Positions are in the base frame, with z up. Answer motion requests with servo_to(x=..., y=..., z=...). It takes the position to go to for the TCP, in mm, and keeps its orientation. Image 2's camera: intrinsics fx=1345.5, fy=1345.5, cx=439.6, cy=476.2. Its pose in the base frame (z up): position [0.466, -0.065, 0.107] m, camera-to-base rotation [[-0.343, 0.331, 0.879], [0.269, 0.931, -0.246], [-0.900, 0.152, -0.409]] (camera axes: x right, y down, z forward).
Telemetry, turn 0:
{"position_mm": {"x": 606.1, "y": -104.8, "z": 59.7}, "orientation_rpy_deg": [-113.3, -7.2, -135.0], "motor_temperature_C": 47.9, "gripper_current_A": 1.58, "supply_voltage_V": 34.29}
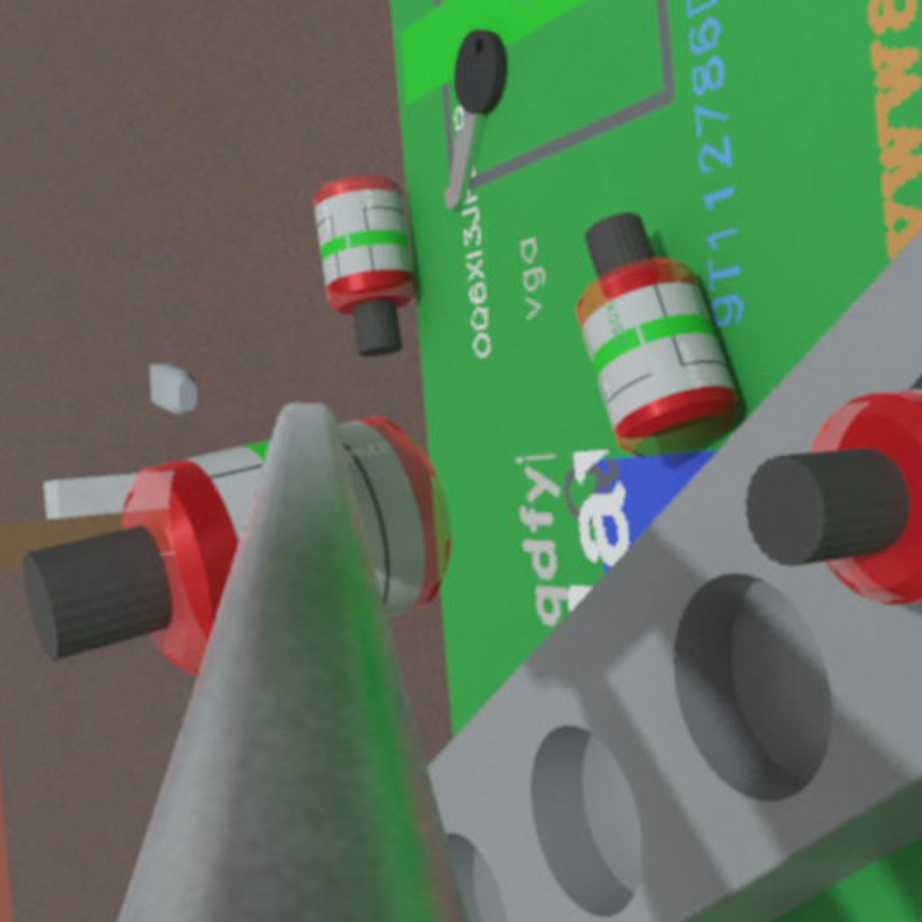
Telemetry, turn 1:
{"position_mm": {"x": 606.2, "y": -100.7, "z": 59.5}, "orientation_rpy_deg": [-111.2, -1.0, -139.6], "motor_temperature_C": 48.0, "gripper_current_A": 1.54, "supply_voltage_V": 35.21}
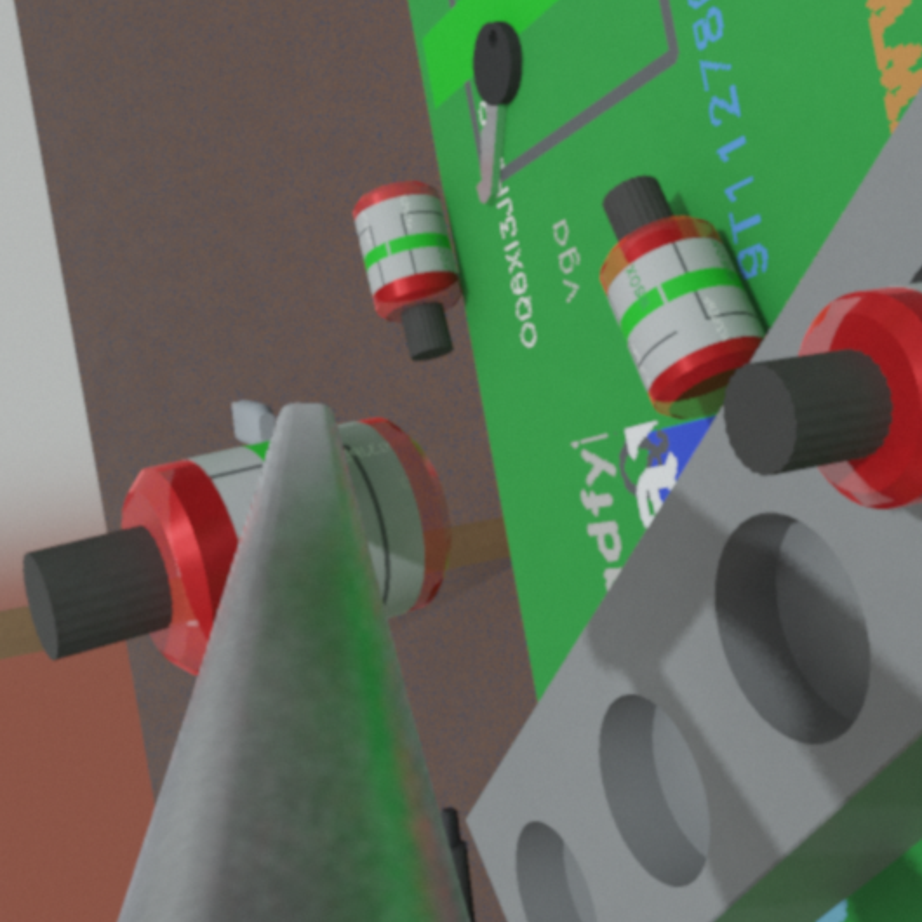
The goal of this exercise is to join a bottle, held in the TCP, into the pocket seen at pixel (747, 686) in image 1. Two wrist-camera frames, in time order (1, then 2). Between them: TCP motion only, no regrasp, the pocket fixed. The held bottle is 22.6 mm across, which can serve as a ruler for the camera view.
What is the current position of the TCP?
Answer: {"x": 606.2, "y": -100.7, "z": 59.5}
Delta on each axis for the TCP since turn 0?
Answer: {"x": 0.1, "y": 4.1, "z": -0.2}
